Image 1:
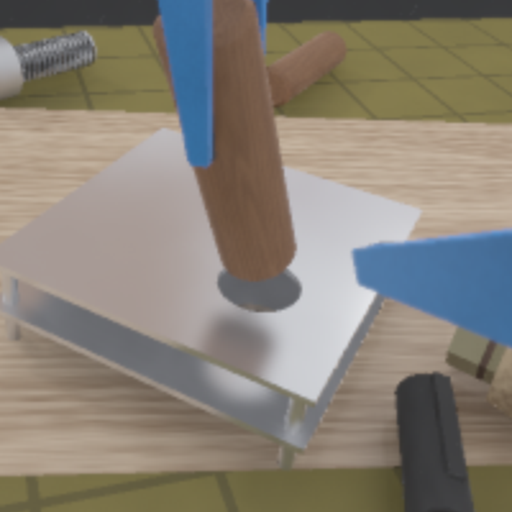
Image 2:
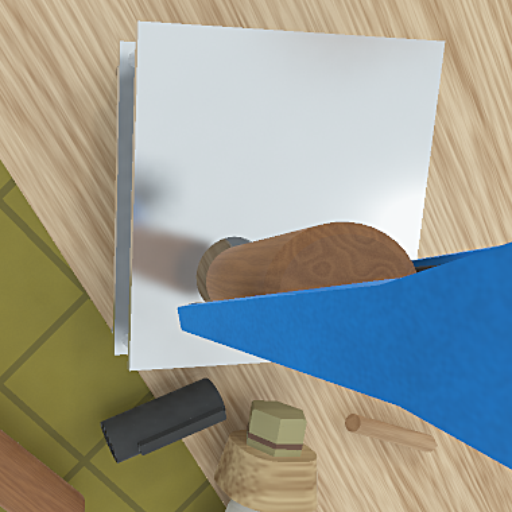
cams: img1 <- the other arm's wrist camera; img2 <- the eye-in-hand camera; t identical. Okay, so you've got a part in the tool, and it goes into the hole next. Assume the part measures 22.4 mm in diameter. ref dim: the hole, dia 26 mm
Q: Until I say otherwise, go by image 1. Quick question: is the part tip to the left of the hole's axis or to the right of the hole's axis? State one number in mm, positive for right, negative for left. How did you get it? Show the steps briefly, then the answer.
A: Tip at (258, 254), hole at (259, 284)
Gap along the axis ≈ 14.1 mm
Pushed straight in, it lands at (253, 292)
Its miss has a component of 4.9 px left
Scale that way ≈ 3.32 px/mm
Offset = 4.9 / 3.32 = 1.5 mm
So: -1.5
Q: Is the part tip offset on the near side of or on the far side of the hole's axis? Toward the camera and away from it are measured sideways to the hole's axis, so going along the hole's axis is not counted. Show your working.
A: Image 1: tip at (258, 254), hole at (259, 284)
Image 2: tip at (242, 281), hole at (231, 275)
Let g be the gap along the axis, d the offset away from image 1's camera, and s the offset to the right in image 1
s ≈ -1.5 mm
In image 1 it looks 8.6 mm out along the axis: 0.79 g + 0.61 d = 8.6
In image 2 it looks 1.1 mm across the axis (down is positive): -0.57 d + 0.82 s = 1.1
Solving: g = 14.0 mm, d = -4.1 mm
So: Near side
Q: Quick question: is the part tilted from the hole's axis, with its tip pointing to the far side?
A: Yes
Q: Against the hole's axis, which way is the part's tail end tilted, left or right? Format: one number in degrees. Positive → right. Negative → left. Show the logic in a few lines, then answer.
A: Tip at (258, 254)
50 mm back along its center line: (228, 125)
If it were straight, that would be at (281, 94)
The difference has a component of 46.8 px left
At about 4.07 px/mm, that's 46.8 / 4.07 = 11.5 mm
Its tail end leans asin(11.5 / 50) = 13° that way, so its tip points right
So: -13
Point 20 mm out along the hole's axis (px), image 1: (267, 230)
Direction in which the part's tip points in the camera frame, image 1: [0.20, 0.64, 0.74]
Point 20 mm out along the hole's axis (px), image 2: (265, 283)
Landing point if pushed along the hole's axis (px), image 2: (220, 275)
